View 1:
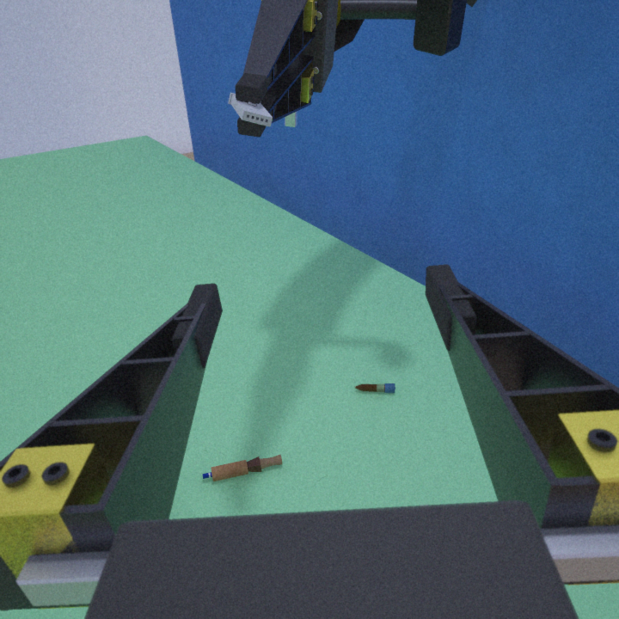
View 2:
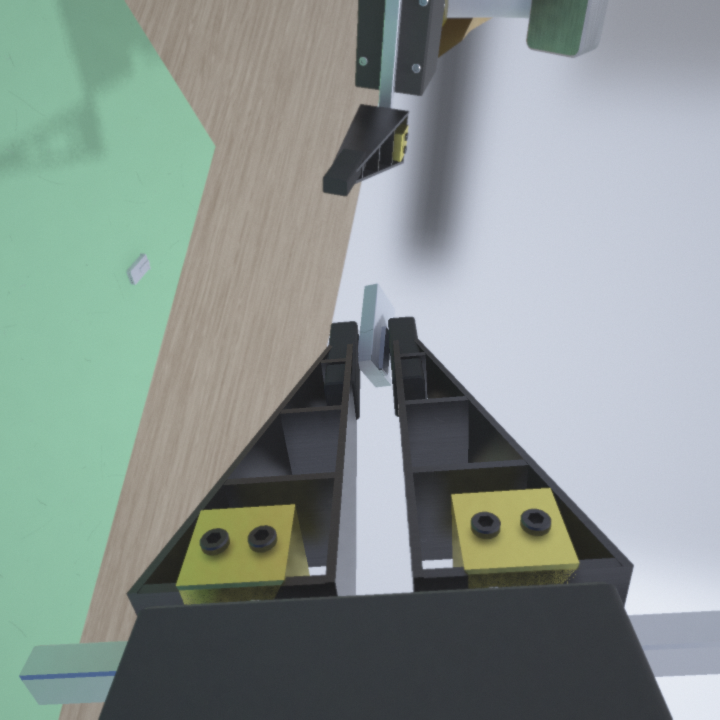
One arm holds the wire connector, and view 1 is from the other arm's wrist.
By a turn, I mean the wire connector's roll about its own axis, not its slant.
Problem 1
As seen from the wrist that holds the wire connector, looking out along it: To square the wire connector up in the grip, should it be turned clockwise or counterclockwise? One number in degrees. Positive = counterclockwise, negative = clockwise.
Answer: -19
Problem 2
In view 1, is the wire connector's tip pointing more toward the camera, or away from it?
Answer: Toward
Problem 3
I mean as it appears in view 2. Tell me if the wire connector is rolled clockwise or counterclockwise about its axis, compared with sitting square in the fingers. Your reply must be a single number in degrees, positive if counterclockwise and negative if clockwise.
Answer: 19
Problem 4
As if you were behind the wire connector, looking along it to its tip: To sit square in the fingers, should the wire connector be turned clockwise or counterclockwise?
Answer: Clockwise
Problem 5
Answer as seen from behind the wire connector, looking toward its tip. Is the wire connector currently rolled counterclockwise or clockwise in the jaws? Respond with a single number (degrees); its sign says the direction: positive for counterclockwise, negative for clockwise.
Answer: 19
